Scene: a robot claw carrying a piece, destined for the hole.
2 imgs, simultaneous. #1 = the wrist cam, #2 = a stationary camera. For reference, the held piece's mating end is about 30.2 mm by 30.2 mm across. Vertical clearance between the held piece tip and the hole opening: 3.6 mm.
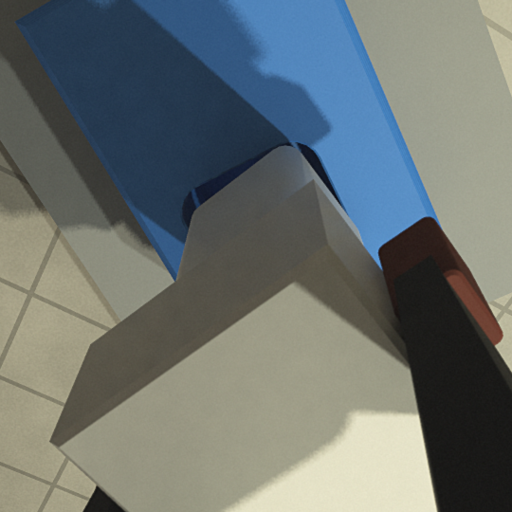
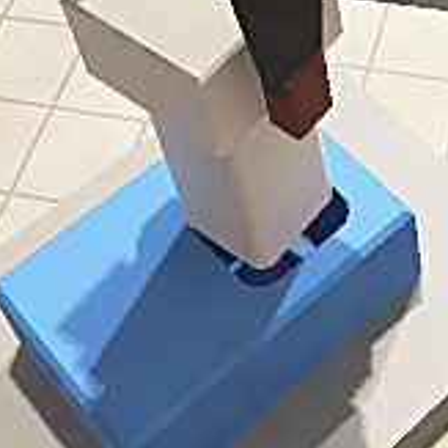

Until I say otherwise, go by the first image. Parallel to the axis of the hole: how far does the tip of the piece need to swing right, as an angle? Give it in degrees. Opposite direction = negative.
1
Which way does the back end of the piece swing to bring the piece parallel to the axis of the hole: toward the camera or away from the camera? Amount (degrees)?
0°
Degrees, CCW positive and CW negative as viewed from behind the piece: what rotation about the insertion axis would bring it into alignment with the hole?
-10°
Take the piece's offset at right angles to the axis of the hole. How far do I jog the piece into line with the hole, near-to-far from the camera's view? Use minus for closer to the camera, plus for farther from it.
+1.7 mm
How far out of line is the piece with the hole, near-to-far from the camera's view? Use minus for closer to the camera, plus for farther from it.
-1.7 mm
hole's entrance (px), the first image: [272, 231]
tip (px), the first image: [276, 230]
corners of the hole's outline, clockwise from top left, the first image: [171, 200], [306, 132], [368, 262], [241, 320]
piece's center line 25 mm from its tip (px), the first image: [278, 271]
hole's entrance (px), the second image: [267, 212]
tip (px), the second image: [259, 203]
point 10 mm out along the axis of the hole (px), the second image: [262, 191]
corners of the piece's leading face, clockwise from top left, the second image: [254, 137], [338, 190], [264, 275], [178, 217]
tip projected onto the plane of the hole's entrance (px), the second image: [260, 211]
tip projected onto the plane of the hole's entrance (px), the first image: [276, 225]
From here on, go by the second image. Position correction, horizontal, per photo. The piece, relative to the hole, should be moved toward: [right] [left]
Right
